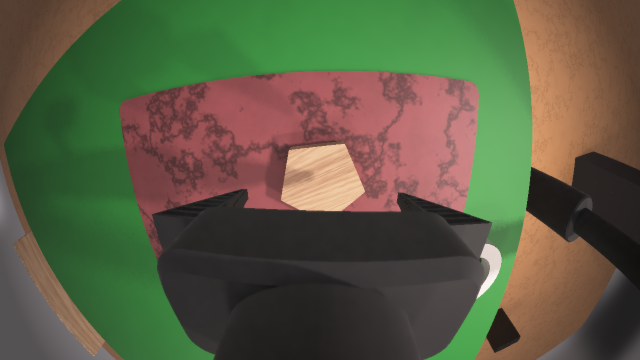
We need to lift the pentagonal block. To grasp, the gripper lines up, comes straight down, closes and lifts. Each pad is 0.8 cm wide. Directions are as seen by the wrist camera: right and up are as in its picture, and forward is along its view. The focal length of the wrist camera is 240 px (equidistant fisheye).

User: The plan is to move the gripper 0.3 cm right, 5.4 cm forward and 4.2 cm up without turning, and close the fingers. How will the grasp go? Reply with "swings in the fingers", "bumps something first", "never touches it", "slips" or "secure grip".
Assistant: secure grip

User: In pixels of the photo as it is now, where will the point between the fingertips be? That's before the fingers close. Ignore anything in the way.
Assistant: [325, 147]

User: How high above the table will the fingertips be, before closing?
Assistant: 0.3 cm

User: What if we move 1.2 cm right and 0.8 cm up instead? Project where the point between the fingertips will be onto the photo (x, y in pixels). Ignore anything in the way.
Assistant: [339, 185]

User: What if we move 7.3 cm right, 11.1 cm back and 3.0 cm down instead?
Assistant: [524, 293]
